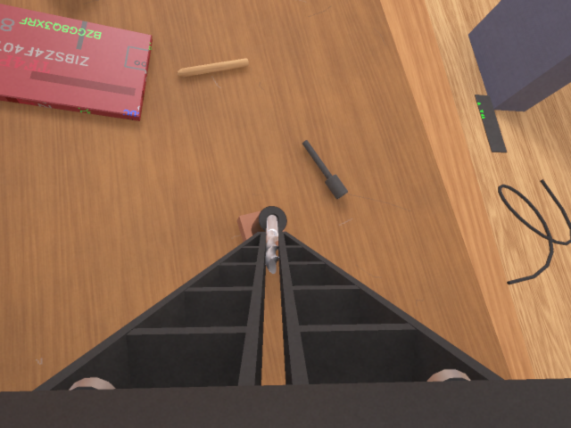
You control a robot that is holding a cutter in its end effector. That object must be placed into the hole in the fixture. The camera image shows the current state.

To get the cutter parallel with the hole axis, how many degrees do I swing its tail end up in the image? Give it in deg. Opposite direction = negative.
29
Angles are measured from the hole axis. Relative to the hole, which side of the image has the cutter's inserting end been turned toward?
Right
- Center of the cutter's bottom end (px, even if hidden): (272, 219)
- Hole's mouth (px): (273, 219)
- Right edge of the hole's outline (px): (278, 219)
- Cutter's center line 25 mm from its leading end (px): (272, 230)
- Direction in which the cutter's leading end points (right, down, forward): [-0.03, -0.21, 0.98]
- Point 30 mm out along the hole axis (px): (288, 201)
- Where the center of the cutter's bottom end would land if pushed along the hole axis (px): (271, 220)
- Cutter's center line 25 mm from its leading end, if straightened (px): (284, 204)
